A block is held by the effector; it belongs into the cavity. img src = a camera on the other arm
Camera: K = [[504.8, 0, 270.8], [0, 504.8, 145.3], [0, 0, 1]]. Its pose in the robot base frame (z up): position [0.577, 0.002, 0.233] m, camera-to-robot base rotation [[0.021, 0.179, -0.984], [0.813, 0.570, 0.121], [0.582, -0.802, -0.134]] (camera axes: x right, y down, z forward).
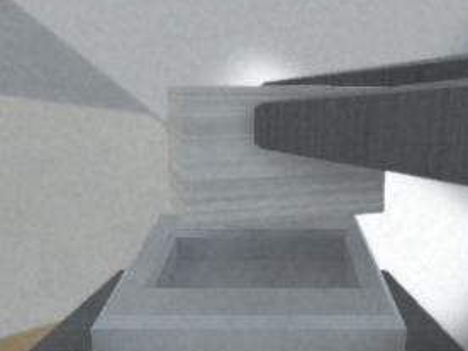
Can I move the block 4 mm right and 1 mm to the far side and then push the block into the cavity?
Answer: Not yet. That move goes the wrong way. Swing the block's rear end 7° to the near side, pivoting on its leading end. Twist it 18° clockwise, as seen from its rear end. Shift the block 4 mm left and 1 mm to the far side. Then slide it straight in.

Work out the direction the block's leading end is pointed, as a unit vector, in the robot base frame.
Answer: [0.06, 0.58, -0.81]

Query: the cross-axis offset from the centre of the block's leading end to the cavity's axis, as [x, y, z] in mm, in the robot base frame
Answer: [-1.3, -3.0, -2.1]

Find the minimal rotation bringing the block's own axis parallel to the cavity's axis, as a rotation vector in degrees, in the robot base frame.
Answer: [0, 6, 4]

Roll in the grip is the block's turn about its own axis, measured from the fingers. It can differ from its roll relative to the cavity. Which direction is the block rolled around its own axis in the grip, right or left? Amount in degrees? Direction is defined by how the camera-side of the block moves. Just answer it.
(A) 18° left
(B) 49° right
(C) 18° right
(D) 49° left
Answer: C
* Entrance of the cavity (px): (259, 255)
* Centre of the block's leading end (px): (271, 206)
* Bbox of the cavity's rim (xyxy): [151, 231, 363, 284]
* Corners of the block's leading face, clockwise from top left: (168, 200), (332, 189), (384, 213), (185, 230)
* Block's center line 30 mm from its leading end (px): (271, 103)
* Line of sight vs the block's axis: 76°

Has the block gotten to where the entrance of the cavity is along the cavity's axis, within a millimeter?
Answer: No
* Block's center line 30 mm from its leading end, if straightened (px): (271, 104)
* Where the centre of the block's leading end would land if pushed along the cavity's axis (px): (271, 256)
